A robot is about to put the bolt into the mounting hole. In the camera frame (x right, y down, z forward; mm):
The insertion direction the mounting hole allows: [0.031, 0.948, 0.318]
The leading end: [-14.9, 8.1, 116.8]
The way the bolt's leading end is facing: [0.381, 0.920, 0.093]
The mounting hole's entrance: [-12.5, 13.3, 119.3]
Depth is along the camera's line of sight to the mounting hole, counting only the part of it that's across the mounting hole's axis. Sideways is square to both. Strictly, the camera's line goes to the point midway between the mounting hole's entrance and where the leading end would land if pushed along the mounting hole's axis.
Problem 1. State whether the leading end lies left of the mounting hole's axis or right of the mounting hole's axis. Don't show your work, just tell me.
Left
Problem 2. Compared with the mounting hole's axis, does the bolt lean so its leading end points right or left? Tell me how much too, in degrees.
Right, 19 degrees
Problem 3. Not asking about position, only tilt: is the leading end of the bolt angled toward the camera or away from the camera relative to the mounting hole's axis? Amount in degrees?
Toward, 15 degrees
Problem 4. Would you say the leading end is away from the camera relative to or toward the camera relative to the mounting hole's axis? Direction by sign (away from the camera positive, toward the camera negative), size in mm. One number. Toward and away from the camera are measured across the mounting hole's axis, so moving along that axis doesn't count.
-0.4
